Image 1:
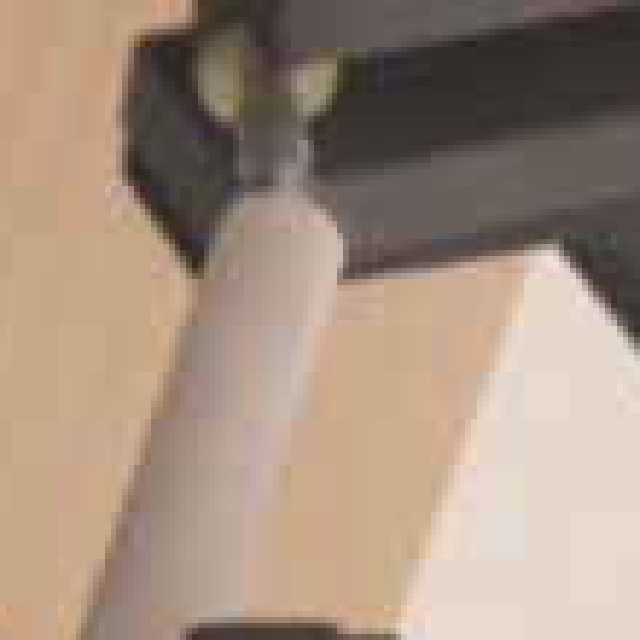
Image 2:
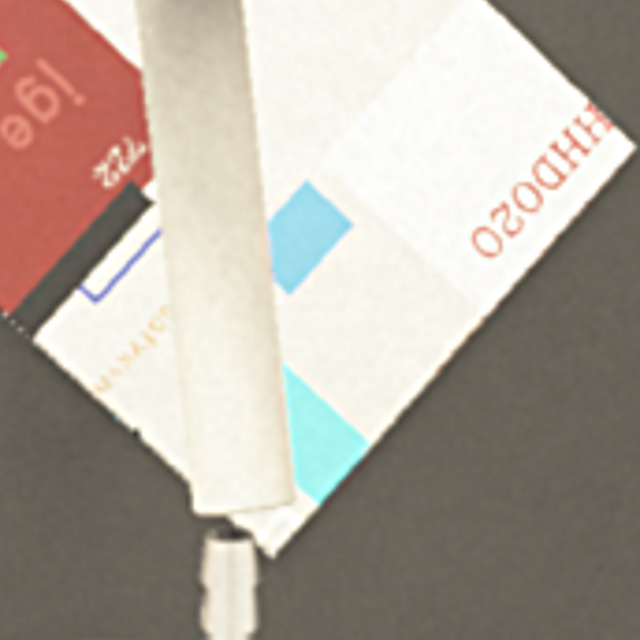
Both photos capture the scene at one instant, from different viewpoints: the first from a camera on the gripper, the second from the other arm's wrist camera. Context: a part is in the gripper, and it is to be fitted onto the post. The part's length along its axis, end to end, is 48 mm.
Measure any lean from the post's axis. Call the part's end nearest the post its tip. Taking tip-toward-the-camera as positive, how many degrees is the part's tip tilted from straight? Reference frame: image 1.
3 degrees
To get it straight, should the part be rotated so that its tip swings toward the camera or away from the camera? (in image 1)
Away from the camera
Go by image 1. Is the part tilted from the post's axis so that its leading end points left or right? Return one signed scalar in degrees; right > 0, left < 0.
17
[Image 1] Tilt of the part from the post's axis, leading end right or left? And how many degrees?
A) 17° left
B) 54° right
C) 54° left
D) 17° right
D
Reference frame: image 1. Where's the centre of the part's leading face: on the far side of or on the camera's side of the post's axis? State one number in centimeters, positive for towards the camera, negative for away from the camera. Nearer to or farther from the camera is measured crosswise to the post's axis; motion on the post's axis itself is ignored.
0.11
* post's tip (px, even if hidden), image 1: (280, 232)
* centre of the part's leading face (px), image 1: (282, 237)
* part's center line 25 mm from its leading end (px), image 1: (167, 590)
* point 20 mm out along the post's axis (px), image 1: (303, 491)
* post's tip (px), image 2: (230, 534)
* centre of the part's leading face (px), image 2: (246, 509)
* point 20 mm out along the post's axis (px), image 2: (230, 234)
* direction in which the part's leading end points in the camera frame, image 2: [0.12, 0.97, 0.21]
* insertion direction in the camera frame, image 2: [0.00, 0.88, 0.47]
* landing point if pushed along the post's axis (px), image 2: (246, 533)
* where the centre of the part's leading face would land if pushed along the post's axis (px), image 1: (280, 216)
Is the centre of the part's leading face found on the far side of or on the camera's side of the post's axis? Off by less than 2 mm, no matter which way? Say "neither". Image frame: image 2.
neither
